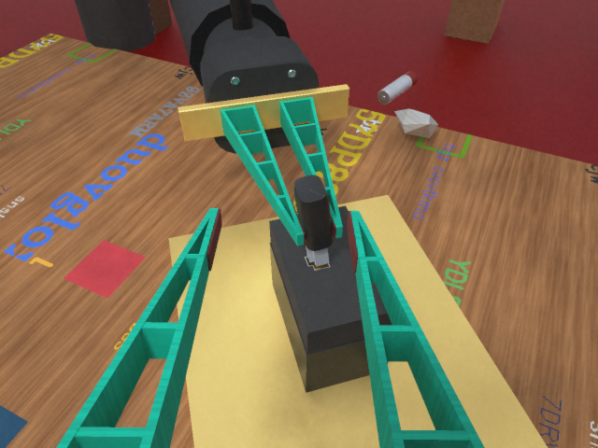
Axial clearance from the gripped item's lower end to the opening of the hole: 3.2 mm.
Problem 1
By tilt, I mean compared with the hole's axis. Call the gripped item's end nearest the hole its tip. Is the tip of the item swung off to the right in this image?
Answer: Yes.
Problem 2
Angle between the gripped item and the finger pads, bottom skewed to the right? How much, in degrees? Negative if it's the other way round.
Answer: 7
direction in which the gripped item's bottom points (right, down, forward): [0.11, 0.68, 0.73]
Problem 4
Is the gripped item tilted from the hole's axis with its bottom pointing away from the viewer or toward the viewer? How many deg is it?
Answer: away, 3°
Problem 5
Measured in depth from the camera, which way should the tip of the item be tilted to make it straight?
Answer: Toward the camera
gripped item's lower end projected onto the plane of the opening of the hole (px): (319, 260)
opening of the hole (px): (318, 259)
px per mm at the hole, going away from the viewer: 1.5
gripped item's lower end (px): (319, 256)
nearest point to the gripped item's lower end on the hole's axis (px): (318, 254)
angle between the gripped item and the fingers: 93°
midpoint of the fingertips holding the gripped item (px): (320, 236)
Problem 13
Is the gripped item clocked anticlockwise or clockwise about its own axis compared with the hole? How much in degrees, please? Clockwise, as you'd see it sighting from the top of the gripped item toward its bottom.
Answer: clockwise, 1°
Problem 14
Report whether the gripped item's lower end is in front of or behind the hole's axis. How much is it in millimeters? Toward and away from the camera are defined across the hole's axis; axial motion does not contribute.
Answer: in front, 1 mm
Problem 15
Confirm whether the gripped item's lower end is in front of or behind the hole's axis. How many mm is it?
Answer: in front, 1 mm
